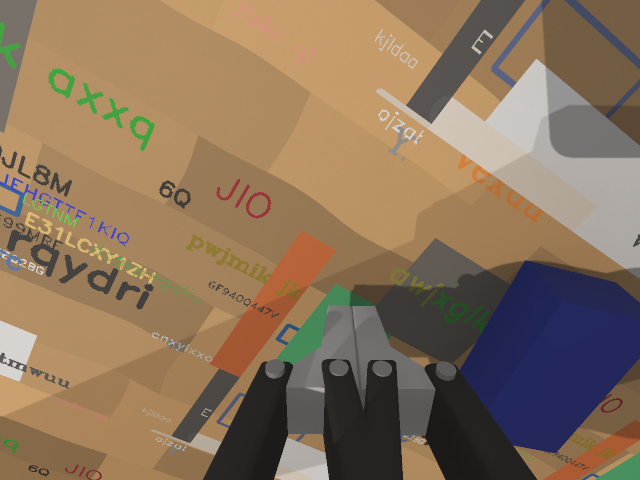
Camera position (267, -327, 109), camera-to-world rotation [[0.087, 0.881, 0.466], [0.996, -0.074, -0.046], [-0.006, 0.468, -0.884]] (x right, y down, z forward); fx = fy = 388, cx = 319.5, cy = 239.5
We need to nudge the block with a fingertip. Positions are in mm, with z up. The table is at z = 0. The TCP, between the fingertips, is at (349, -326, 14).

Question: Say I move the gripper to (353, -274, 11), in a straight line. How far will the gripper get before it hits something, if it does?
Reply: About 37 mm

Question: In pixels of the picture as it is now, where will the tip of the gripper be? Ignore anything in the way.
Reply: (511, 319)

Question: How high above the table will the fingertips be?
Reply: 11 mm
